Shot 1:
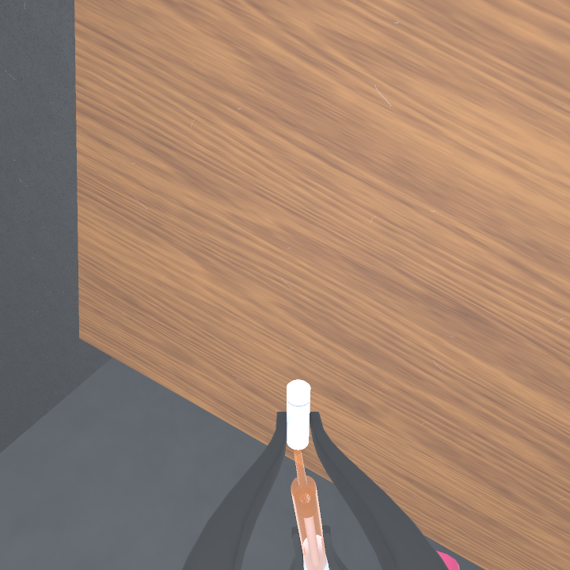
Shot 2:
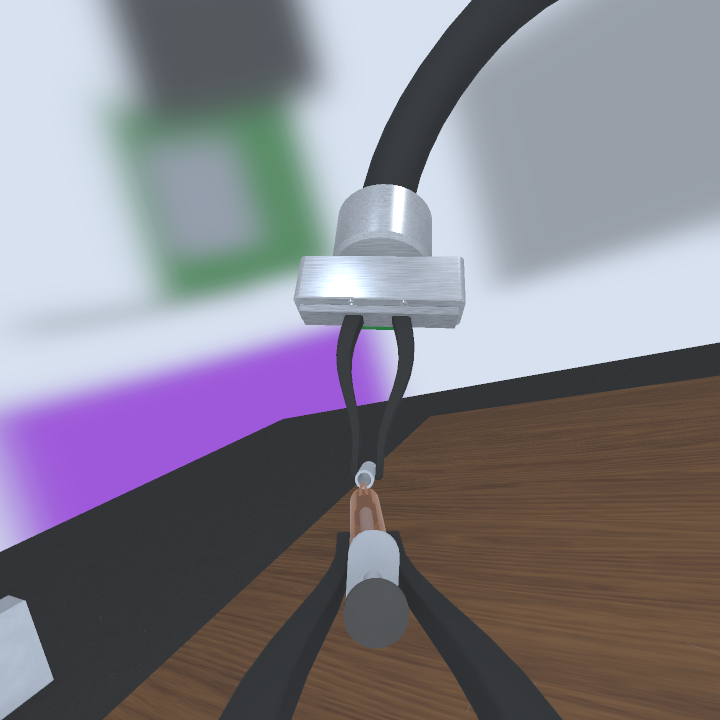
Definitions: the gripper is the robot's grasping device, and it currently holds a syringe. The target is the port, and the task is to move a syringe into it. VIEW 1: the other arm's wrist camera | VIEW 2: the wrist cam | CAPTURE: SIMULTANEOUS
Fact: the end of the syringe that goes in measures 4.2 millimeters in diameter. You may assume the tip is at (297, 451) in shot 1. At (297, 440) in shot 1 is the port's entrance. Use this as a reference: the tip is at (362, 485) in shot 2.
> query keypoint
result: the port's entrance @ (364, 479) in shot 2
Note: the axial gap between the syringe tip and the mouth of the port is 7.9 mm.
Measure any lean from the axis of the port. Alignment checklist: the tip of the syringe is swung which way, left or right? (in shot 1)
left
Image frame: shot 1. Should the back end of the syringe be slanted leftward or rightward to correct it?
It should be slanted leftward.
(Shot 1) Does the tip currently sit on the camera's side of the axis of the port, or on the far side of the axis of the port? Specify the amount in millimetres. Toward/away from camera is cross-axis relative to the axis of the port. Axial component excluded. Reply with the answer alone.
Far side, 1 mm
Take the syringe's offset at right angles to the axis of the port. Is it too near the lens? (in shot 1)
No
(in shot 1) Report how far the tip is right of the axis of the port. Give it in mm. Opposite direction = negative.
0
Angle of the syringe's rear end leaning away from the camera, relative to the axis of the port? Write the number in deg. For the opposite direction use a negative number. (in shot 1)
3.4
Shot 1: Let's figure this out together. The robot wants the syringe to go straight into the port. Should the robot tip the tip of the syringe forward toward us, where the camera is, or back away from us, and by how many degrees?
Back away from us, 3.4 degrees.
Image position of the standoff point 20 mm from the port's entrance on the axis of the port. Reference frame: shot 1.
(297, 473)
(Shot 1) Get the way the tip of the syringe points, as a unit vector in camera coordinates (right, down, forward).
[-0.13, -0.91, -0.38]
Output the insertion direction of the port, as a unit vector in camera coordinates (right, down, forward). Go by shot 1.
[0.00, -0.94, -0.34]
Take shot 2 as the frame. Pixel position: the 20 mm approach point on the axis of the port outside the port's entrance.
(360, 488)
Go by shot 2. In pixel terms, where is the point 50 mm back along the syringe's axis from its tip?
(366, 523)
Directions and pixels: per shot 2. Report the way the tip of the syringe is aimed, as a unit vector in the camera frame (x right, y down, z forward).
[-0.02, 0.03, 1.00]
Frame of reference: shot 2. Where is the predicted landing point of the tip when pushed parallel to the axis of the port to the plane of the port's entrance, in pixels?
(364, 482)
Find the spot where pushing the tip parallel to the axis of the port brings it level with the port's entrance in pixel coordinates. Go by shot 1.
(297, 438)
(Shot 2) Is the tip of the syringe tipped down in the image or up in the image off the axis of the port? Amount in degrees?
Up, 3.3°
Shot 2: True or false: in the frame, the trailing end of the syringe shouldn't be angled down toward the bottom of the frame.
True
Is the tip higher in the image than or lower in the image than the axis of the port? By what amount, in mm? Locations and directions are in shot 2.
Lower, 1 mm
